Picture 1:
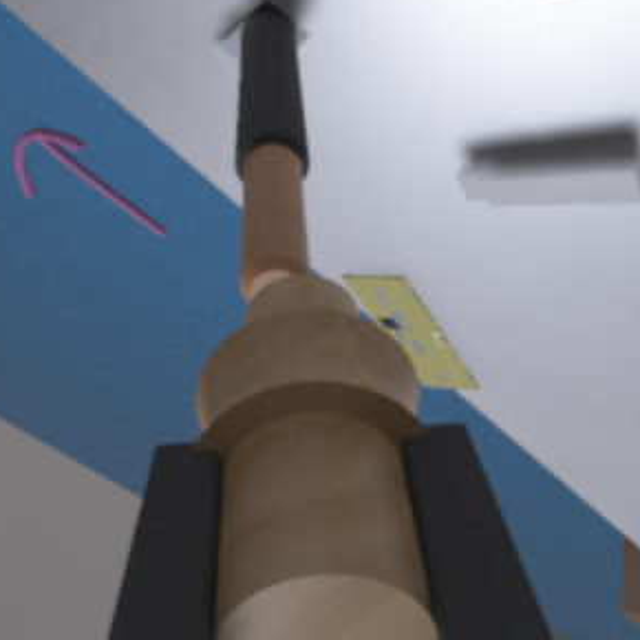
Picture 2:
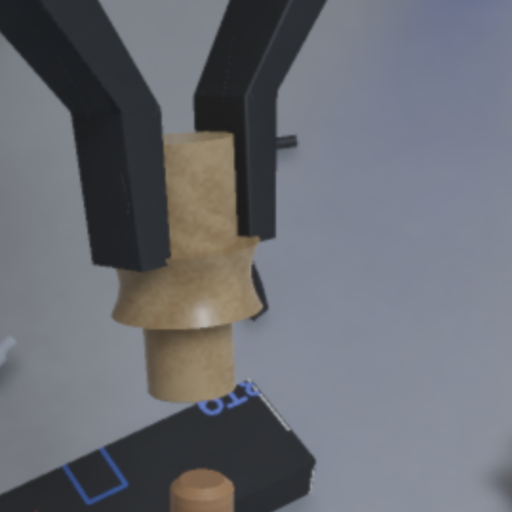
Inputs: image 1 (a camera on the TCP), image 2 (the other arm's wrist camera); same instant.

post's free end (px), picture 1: [276, 290]
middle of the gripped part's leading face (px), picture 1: [302, 322]
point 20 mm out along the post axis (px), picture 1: [278, 369]
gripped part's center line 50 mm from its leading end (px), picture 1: [324, 622]
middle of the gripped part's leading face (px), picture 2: [191, 389]
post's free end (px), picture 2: [202, 478]
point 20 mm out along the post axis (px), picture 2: [203, 394]
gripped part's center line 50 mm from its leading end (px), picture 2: [177, 154]
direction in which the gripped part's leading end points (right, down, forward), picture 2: [0.06, 0.91, 0.40]
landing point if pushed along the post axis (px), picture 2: [191, 461]
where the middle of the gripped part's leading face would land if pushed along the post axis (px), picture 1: [297, 255]

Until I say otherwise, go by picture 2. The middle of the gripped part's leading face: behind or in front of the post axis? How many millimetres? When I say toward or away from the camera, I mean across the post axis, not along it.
behind, 9.0 mm

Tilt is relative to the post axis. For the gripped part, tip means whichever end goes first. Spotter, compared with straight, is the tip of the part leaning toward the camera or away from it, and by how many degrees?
Toward the camera, 3.6°

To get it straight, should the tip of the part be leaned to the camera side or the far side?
Lean it 3.6° to the far side.

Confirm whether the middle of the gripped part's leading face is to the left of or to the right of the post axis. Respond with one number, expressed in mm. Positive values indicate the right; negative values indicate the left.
-2.5

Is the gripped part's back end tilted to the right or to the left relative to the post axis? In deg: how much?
left, 3.6 deg

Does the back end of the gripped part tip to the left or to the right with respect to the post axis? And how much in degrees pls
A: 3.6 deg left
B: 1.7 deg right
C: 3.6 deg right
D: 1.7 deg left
A

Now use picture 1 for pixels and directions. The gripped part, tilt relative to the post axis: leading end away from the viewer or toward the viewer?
away
